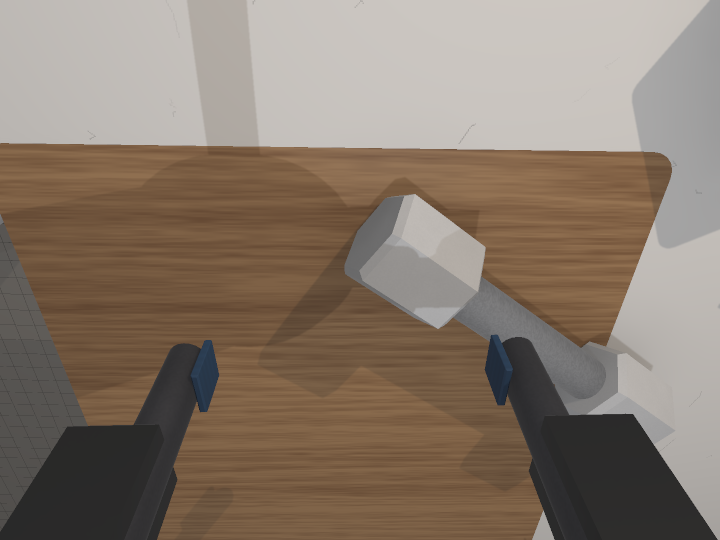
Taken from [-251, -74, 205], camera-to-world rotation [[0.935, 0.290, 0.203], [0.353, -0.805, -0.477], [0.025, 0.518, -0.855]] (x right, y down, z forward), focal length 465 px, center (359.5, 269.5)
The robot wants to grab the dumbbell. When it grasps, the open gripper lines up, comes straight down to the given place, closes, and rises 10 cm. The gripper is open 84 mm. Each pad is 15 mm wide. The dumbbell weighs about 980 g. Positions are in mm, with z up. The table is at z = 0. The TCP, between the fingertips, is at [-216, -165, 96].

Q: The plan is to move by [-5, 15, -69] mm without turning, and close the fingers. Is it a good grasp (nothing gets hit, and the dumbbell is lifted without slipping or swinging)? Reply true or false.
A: false
